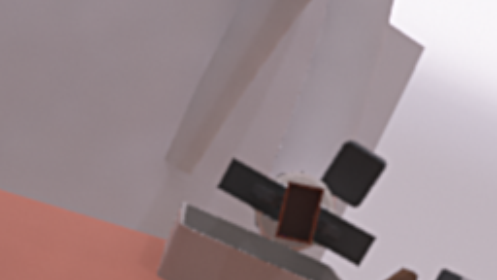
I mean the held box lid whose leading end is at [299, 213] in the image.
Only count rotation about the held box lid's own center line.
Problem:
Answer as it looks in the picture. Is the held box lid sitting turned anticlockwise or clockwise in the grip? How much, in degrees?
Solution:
anticlockwise, 16.7 deg

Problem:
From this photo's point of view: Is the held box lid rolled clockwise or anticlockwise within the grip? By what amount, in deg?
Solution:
anticlockwise, 16.7 deg
